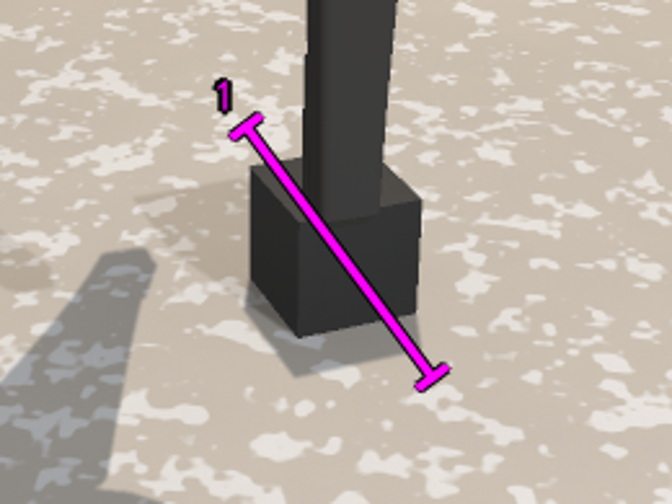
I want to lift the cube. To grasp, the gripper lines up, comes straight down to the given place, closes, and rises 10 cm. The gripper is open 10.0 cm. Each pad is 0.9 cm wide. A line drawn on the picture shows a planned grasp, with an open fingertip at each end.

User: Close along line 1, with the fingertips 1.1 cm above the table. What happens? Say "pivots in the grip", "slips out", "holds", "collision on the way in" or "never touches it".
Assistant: holds
